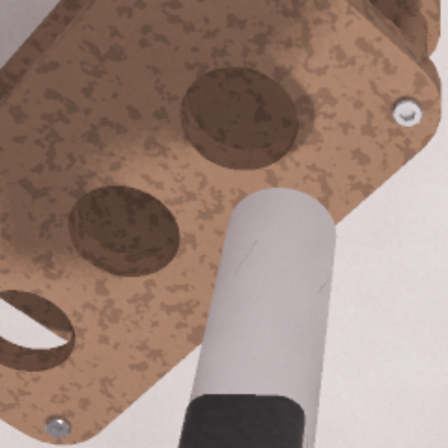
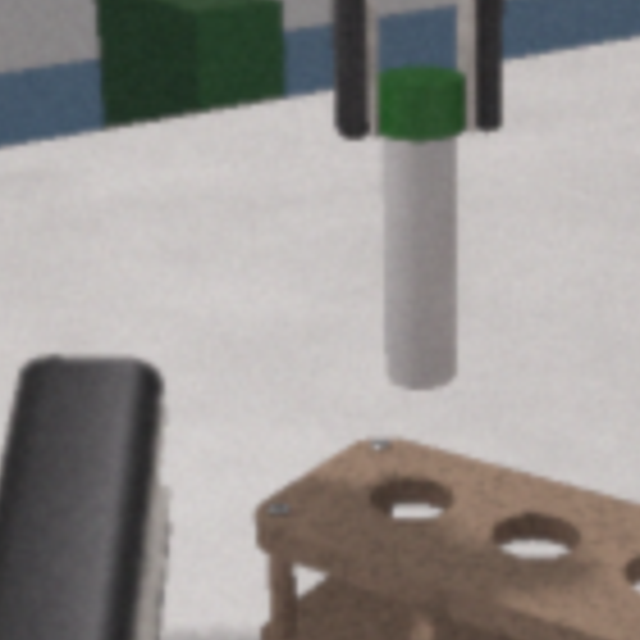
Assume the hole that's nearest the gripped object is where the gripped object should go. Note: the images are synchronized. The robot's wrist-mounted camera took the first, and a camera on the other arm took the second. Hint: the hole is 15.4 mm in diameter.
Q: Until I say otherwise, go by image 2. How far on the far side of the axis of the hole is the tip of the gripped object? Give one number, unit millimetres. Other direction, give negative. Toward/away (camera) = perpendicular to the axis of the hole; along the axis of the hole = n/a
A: 7.9
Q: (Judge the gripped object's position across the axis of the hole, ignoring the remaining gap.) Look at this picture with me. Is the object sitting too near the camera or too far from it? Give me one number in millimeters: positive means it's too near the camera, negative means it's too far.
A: -7.9 mm
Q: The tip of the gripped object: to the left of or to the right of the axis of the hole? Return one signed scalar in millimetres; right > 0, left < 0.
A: 1.8
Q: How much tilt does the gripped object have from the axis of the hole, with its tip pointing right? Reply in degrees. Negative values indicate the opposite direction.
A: 0
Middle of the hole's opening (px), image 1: [239, 120]
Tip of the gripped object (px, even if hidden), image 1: [283, 228]
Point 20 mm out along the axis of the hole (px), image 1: [219, 203]
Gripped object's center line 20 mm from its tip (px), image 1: [266, 331]
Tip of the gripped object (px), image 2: [421, 377]
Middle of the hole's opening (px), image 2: [412, 498]
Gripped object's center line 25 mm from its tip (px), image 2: [420, 246]
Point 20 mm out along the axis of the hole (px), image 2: [411, 396]
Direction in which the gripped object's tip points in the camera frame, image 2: [0.02, 0.95, 0.33]
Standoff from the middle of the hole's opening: 20.3 mm
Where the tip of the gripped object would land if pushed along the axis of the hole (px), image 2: [422, 478]
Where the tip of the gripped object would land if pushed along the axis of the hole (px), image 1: [297, 143]
